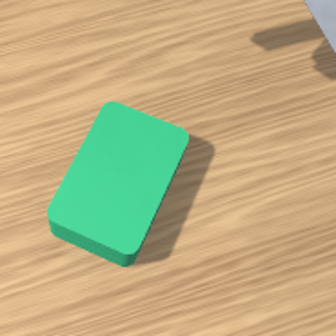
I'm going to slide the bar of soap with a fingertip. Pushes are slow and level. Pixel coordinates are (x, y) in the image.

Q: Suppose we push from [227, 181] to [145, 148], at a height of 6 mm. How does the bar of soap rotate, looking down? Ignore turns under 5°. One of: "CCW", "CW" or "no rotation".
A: CCW
